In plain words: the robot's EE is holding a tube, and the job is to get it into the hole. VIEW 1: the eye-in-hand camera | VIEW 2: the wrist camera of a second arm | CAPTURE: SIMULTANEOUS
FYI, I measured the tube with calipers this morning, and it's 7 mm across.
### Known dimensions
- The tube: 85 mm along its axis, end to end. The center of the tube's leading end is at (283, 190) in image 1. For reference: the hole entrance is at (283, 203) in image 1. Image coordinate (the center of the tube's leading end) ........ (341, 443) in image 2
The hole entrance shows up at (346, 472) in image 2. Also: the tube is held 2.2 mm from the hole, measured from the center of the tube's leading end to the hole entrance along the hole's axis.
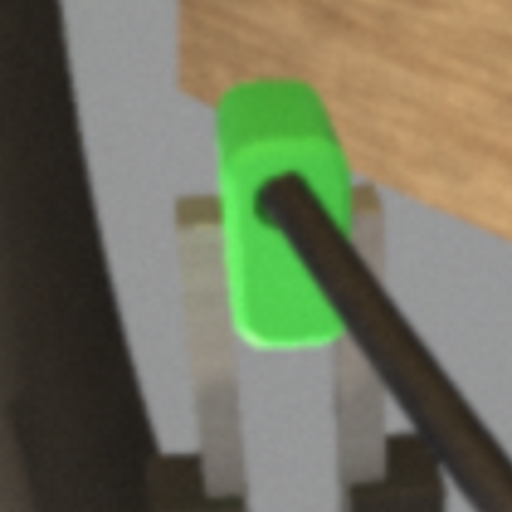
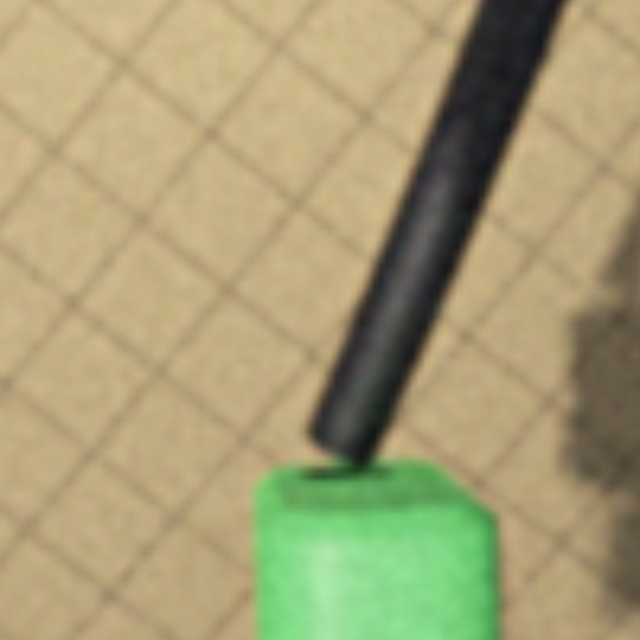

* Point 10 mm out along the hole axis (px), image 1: (290, 231)
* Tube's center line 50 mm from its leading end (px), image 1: (483, 471)
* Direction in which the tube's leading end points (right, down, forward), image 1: [-0.54, -0.57, 0.61]
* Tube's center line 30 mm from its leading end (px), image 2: (470, 135)
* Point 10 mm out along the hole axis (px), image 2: (341, 356)
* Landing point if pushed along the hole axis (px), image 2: (342, 468)
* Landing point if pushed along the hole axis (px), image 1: (281, 184)

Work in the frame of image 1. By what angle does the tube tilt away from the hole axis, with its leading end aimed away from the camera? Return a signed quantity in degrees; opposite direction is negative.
-28

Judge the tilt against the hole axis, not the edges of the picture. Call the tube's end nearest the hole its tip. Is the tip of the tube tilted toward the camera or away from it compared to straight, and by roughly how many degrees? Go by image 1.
Toward the camera, 28°

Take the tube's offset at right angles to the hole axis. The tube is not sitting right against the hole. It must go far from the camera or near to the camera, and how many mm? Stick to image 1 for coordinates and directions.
Far from the camera, by 3 mm.

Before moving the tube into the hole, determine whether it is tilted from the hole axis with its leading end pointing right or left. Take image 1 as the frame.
Left

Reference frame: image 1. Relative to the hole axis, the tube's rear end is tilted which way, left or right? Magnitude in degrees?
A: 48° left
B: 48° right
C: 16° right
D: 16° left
C
